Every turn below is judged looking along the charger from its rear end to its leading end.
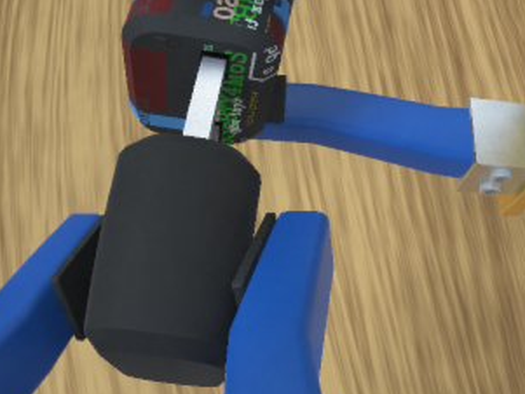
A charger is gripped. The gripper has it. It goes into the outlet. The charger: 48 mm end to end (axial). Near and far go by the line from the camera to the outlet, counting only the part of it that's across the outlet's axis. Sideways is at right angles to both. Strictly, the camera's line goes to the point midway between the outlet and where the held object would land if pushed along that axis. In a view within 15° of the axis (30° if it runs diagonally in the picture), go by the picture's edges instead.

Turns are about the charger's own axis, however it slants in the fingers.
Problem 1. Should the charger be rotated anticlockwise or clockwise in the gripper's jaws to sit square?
Anticlockwise
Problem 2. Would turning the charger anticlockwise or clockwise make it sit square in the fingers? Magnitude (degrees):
22° anticlockwise
